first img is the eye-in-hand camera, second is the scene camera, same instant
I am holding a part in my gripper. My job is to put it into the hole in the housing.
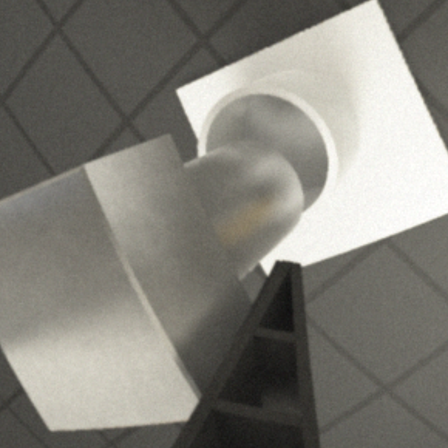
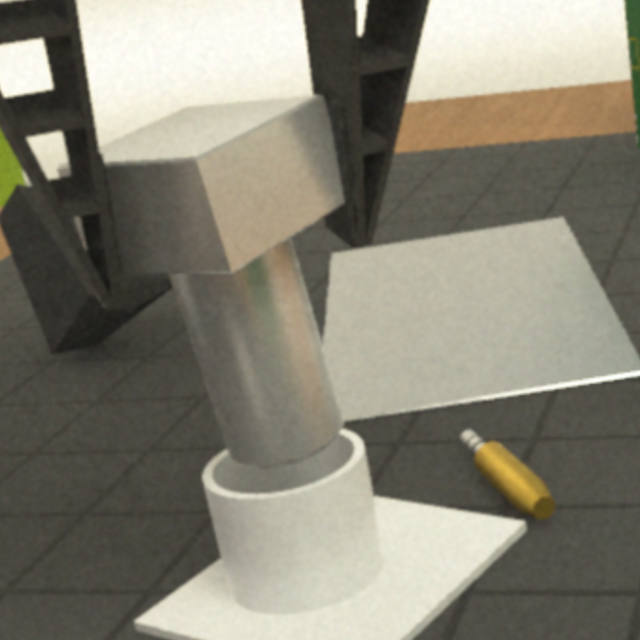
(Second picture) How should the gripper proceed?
Swing the part's back end 5 deg right, pivoting on its tip. Shift the part 5.1 mm away from the camera. Then push it straight in.
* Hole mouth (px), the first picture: [265, 158]
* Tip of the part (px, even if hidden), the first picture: [256, 190]
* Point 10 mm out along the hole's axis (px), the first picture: [247, 172]
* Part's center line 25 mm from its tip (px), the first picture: [192, 233]
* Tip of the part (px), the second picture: [288, 443]
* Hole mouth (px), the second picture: [283, 460]
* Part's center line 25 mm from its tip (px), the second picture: [249, 318]
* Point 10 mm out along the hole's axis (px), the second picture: [273, 411]
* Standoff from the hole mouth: 5.3 mm
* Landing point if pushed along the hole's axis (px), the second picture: [294, 469]
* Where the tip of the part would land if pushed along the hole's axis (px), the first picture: [265, 183]
